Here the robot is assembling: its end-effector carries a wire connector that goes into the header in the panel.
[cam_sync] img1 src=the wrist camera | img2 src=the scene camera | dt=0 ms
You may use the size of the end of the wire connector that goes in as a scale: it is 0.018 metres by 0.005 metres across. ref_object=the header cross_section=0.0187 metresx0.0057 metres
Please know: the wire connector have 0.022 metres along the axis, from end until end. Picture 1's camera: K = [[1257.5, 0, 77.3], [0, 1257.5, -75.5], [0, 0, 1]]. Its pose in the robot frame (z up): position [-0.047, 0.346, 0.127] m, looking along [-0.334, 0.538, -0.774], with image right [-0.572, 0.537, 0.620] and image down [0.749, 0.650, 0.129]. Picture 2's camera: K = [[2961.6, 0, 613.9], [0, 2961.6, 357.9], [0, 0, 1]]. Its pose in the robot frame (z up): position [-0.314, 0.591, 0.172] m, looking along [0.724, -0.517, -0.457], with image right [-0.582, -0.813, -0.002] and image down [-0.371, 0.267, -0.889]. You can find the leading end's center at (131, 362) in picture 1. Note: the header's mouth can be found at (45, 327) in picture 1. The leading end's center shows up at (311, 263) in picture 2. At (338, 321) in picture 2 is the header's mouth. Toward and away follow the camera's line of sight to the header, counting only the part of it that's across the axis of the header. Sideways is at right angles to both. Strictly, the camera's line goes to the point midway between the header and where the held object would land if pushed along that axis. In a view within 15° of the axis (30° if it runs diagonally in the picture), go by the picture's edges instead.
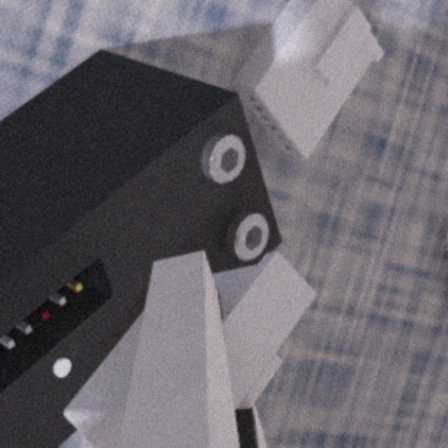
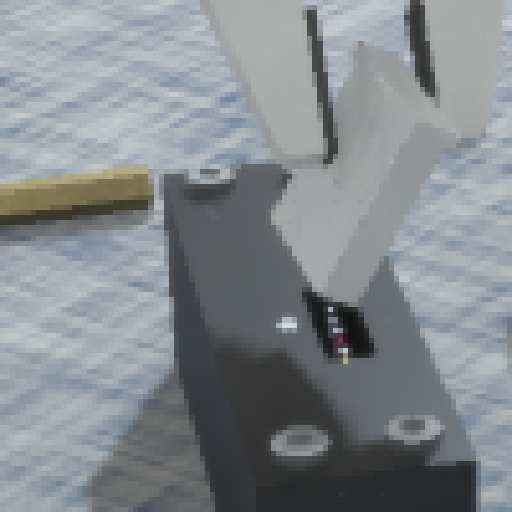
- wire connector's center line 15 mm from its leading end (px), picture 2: (376, 146)
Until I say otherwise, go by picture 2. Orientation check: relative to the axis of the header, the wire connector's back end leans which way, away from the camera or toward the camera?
away
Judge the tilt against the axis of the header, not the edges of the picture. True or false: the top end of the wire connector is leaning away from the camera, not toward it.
True
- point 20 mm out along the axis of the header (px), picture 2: (330, 155)
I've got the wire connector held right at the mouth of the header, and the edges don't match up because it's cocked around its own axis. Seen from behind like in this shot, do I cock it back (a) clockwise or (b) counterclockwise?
a
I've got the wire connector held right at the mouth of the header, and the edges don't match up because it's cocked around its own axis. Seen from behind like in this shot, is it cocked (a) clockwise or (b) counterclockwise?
b
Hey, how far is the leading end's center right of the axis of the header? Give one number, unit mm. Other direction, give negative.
-2.6
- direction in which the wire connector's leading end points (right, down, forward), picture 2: [-0.49, 0.82, 0.29]
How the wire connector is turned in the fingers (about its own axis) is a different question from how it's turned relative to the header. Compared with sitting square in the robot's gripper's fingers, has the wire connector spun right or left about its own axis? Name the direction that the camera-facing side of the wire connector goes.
right
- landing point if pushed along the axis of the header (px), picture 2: (315, 338)
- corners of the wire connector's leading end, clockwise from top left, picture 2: (268, 217), (306, 230), (356, 310), (316, 296)
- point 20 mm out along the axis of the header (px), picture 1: (171, 406)
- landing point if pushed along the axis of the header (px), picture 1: (77, 329)
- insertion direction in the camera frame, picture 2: [0.00, 0.89, 0.46]
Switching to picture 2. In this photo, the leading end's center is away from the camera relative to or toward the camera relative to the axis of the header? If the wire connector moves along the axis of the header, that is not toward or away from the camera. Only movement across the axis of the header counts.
toward
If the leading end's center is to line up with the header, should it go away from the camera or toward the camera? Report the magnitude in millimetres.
3.8 mm away
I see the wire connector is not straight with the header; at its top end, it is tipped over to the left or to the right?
It is tipped to the right.
